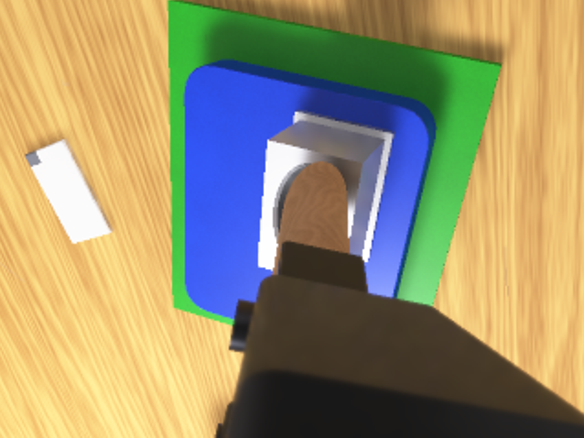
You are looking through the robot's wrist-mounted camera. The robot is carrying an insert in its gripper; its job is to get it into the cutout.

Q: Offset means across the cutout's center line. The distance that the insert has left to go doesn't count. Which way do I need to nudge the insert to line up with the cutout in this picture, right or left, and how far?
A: Left, 4.1 mm
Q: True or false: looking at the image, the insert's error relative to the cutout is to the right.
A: True
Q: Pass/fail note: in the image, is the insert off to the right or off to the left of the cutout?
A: Off to the right
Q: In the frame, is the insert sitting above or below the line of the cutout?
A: Above
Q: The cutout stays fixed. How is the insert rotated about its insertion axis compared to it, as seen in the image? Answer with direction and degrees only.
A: clockwise 5.1 degrees
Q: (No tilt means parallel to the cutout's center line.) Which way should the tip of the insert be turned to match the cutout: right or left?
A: Right
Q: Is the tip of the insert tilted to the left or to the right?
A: The tip is tilted to the left.
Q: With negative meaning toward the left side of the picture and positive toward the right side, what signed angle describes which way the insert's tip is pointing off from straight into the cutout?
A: -17.4°
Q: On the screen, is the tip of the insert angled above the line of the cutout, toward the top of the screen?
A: Yes
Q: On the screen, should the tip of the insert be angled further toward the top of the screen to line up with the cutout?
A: No
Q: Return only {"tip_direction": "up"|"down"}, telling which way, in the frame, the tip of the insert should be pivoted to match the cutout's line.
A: {"tip_direction": "down"}
